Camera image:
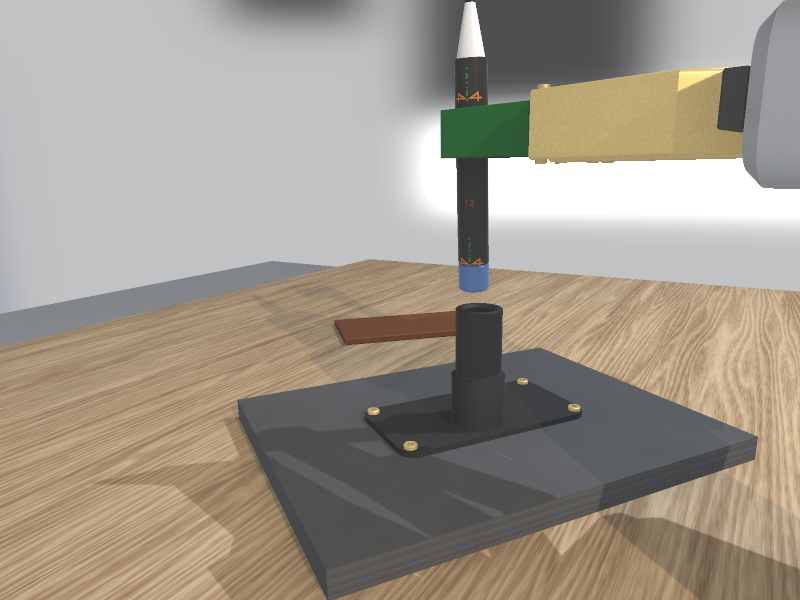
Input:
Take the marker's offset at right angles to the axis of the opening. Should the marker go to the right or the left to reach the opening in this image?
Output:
The right
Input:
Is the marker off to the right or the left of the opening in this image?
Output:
The left
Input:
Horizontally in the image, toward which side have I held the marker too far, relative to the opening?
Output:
The left.
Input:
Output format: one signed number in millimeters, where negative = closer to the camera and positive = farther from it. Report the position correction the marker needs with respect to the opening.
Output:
3.6
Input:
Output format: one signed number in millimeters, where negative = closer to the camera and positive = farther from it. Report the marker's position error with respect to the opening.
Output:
-3.6
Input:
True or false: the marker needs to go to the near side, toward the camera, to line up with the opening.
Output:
False
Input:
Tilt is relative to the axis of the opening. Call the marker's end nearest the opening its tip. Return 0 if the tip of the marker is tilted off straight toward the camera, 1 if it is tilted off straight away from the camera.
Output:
1
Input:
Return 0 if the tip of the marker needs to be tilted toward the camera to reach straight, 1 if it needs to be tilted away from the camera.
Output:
0
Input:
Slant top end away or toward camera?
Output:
away
